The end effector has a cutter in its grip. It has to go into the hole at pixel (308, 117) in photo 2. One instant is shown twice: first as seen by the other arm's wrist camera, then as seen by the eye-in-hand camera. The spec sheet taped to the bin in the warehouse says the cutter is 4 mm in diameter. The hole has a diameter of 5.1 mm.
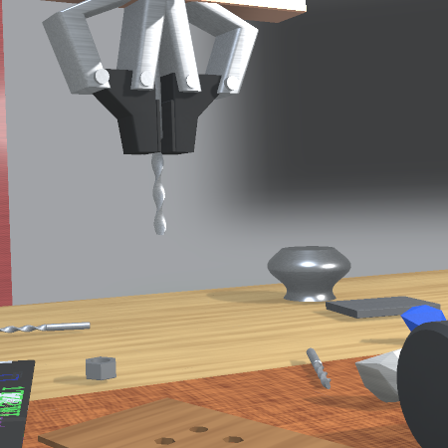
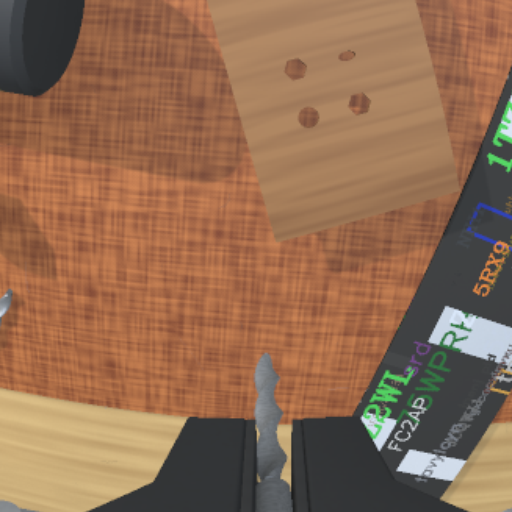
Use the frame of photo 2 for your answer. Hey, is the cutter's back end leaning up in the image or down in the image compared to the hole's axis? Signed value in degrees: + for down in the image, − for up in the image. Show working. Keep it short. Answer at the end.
Leading end at (266, 363)
30 mm back along its center line: (272, 484)
If it were straight, that would be at (268, 488)
The difference has a component of 3.4 px up in the image
At about 6.05 px/mm, that's 3.4 / 6.05 = 0.6 mm
Its back end leans asin(0.6 / 30) = 1° that way, so its leading end points down in the image
Answer: -1
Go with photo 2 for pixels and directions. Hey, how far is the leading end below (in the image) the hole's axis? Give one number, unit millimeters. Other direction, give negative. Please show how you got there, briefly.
Leading end at (266, 363), hole at (308, 117)
Gap along the axis ≈ 50.6 mm
Pushed straight in, it lands at (265, 263)
Its miss has a component of 147.0 px down in the image
Scale that way ≈ 3.99 px/mm
Offset = 147.0 / 3.99 = 36.8 mm
Answer: 36.8
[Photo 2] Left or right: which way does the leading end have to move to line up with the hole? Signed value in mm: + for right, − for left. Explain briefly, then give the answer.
Leading end at (266, 363), hole at (308, 117)
Gap along the axis ≈ 50.6 mm
Pushed straight in, it lands at (265, 263)
Its miss has a component of 43.0 px left
Scale that way ≈ 4.08 px/mm
Offset = 43.0 / 4.08 = 10.5 mm
Answer: 10.5
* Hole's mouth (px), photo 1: (198, 429)
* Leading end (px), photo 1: (160, 234)
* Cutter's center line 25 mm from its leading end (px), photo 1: (157, 156)
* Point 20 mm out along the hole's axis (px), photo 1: (196, 355)
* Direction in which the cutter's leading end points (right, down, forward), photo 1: [0.04, 1.00, 0.02]
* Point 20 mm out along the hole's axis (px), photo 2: (316, 122)
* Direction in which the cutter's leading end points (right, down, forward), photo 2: [-0.04, -0.17, 0.98]
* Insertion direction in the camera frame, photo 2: [-0.02, -0.19, 0.98]
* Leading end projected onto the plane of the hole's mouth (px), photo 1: (166, 392)
